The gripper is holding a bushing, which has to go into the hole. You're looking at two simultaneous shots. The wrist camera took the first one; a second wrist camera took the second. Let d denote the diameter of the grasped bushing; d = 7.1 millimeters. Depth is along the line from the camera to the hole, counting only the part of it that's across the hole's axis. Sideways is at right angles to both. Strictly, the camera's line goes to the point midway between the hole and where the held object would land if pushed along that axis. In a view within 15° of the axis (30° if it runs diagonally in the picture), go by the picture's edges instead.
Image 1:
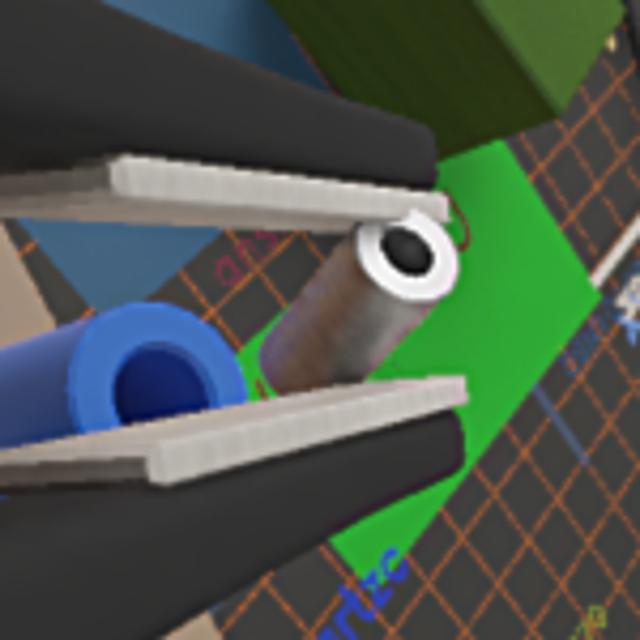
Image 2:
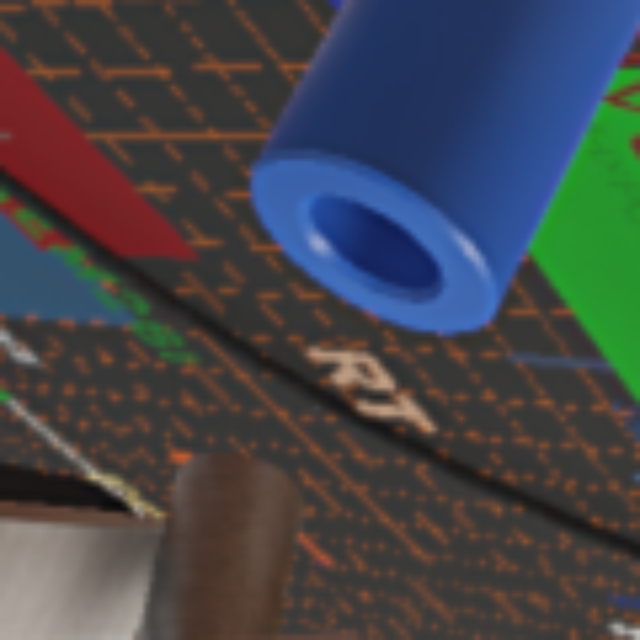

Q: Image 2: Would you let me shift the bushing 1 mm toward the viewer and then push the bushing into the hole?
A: Not yet. Swing the bushing's tail end 12° to the left and 17° away from the viewer, pivoting on its leading end. Then make that move, and slide it straight in.
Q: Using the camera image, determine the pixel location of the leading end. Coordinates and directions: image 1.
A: [307, 366]
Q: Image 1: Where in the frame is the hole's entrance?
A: [166, 399]
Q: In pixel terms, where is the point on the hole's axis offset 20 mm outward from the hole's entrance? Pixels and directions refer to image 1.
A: [333, 354]
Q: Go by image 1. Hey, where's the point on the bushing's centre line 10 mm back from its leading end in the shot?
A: [364, 301]
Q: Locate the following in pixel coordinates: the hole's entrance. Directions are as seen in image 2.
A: [371, 250]
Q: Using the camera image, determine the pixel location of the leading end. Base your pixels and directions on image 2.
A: [240, 492]
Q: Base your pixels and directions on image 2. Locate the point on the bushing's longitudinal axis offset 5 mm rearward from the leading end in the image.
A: [224, 567]
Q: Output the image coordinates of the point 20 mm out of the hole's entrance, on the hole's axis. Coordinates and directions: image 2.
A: [214, 545]
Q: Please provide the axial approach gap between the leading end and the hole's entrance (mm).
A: 16
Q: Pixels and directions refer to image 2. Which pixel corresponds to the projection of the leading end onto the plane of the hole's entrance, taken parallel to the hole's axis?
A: [367, 254]
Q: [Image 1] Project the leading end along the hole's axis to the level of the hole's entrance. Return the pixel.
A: [173, 402]
